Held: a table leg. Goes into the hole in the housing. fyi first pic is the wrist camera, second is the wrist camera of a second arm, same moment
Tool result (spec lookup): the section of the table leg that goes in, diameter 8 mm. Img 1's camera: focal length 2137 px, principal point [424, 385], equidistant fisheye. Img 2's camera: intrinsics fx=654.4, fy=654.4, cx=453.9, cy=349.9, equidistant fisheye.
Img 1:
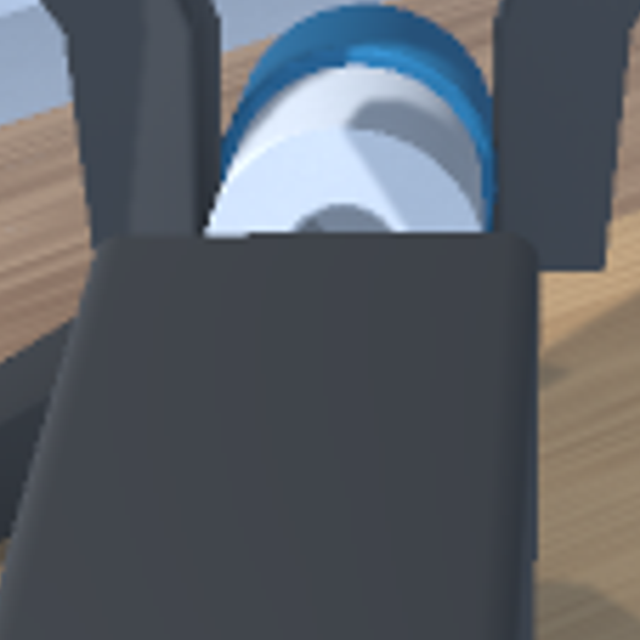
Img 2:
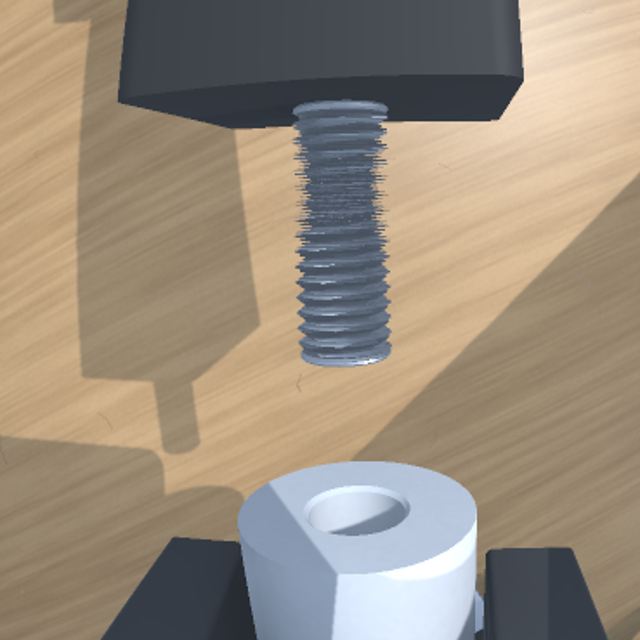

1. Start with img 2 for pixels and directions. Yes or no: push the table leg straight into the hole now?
Yes. It's lined up and straight, so push it straight in.
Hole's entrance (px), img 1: [343, 264]
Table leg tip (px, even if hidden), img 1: [337, 330]
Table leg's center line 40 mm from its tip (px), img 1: [298, 579]
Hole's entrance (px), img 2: [356, 508]
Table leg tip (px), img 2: [345, 355]
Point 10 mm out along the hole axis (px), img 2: [350, 405]
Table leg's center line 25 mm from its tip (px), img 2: [340, 56]
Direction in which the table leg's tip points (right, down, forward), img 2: [0.00, 0.97, 0.24]
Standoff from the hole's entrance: 14.3 mm
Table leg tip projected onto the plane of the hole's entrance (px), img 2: [354, 507]
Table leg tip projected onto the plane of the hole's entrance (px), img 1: [347, 268]
